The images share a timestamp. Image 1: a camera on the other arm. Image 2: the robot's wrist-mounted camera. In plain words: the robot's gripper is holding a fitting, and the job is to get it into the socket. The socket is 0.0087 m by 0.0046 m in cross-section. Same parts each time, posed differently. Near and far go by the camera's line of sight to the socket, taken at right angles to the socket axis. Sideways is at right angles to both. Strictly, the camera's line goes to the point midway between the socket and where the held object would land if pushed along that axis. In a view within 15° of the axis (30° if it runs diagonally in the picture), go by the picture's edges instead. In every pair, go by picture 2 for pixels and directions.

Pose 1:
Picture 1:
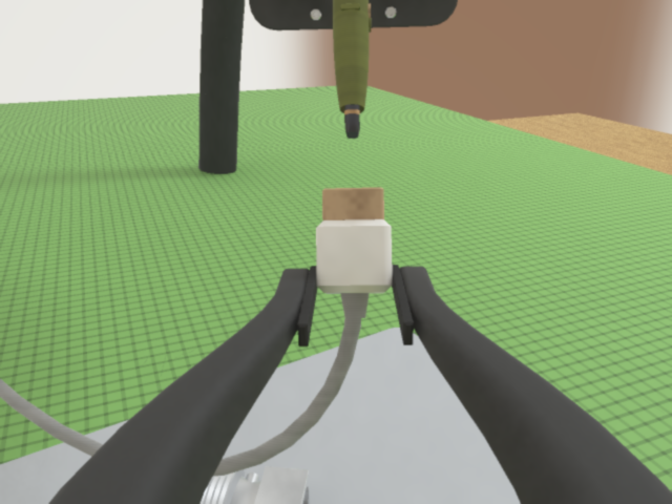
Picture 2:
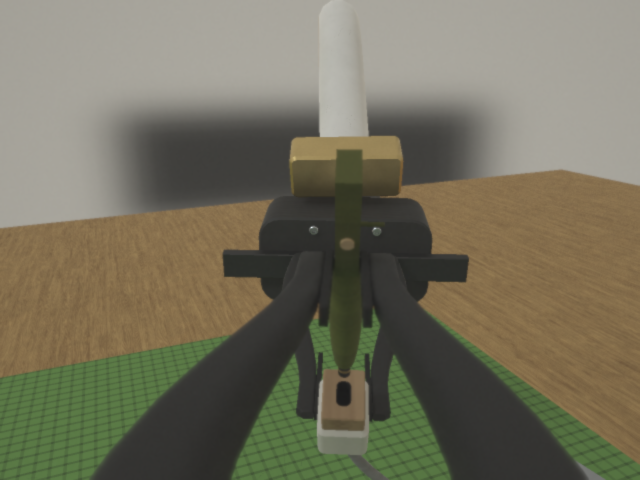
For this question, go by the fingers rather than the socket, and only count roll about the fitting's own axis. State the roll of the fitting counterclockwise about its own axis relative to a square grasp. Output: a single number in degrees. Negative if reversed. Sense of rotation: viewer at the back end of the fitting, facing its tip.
0
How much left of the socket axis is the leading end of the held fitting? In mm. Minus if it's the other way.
0.0
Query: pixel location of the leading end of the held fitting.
(344,369)

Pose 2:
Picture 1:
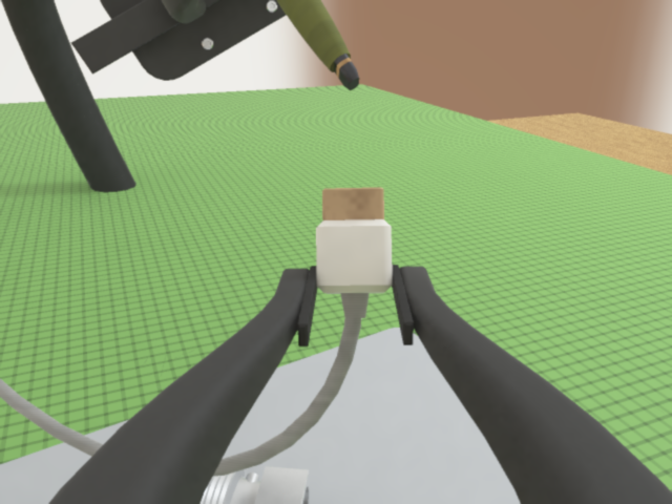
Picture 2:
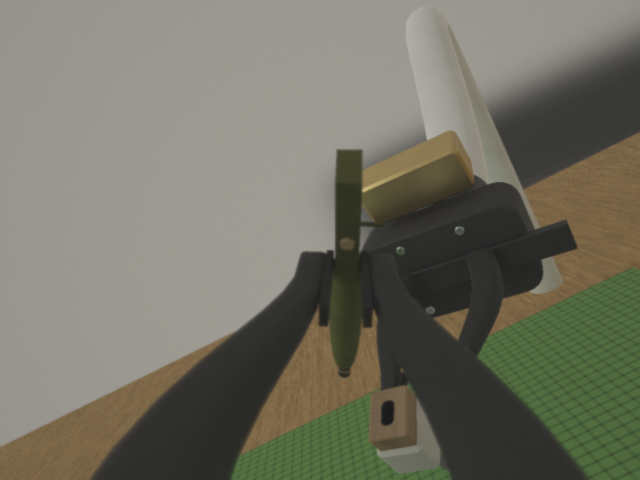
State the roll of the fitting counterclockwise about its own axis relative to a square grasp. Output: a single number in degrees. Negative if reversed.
0
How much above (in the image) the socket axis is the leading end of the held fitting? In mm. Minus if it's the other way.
0.3
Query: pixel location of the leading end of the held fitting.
(344,369)

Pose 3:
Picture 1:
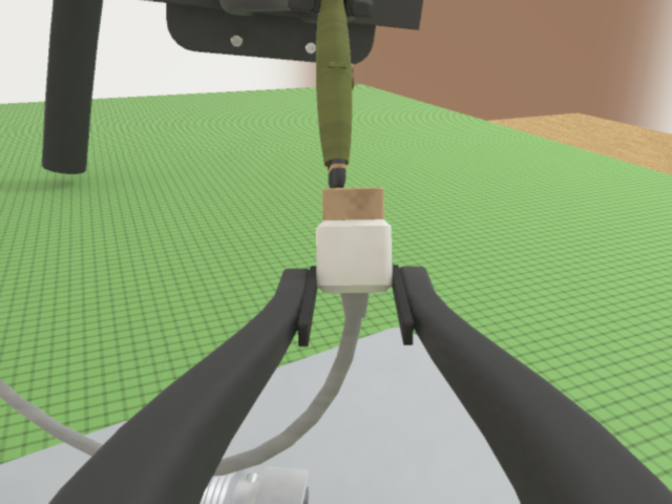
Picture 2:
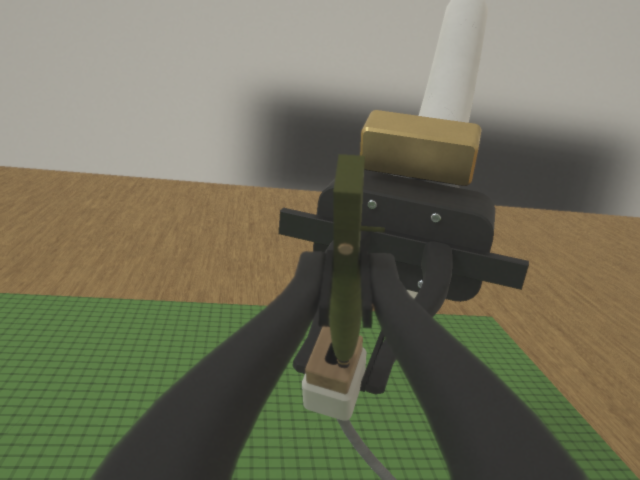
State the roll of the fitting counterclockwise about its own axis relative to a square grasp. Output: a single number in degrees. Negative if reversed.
-4
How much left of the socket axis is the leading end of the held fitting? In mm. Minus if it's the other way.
-3.0
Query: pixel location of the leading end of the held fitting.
(344,359)

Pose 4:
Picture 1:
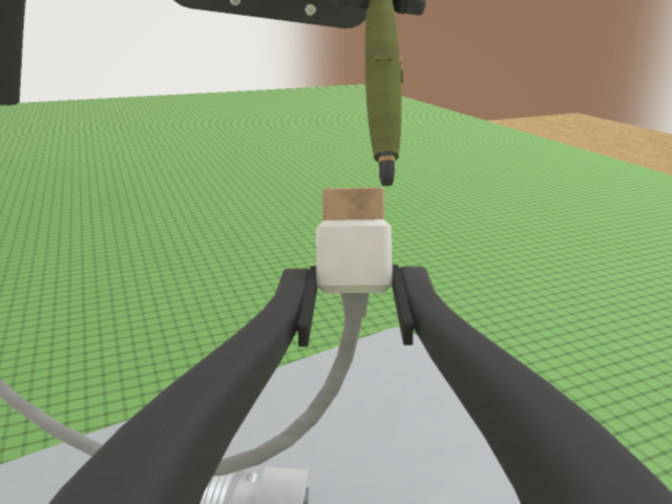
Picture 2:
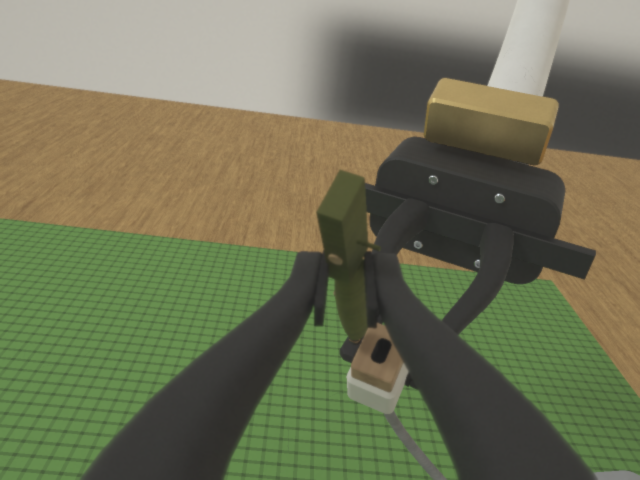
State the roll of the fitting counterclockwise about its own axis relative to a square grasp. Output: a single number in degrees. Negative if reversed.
-23
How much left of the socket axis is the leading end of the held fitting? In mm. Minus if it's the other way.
7.6
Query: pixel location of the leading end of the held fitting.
(358,335)

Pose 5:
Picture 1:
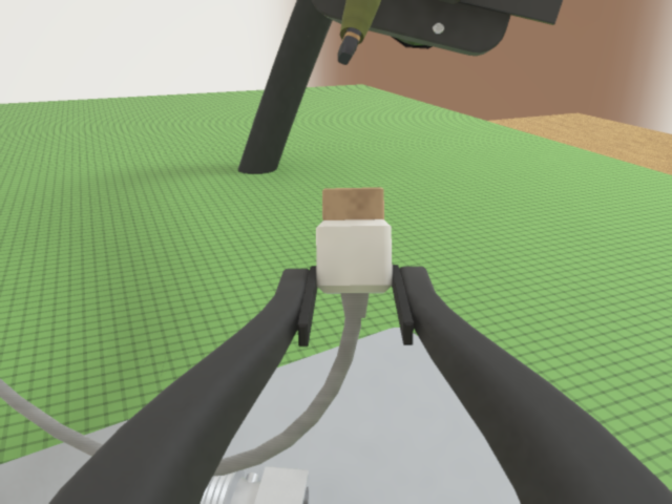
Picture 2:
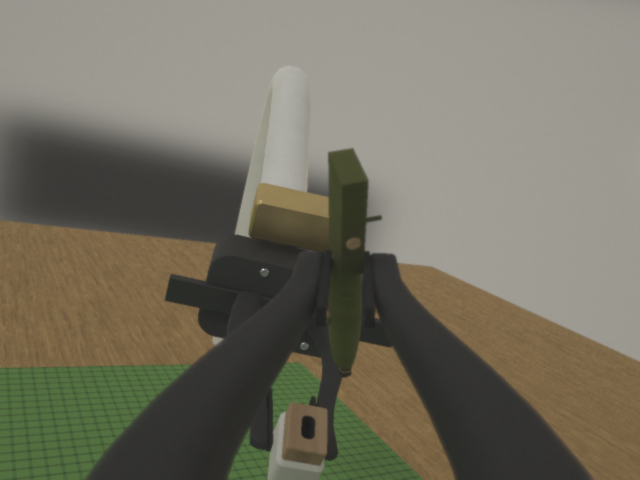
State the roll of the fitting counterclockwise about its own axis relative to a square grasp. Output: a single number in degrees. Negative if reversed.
17
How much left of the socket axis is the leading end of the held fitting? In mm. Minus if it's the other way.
-1.9
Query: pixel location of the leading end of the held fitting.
(343,369)
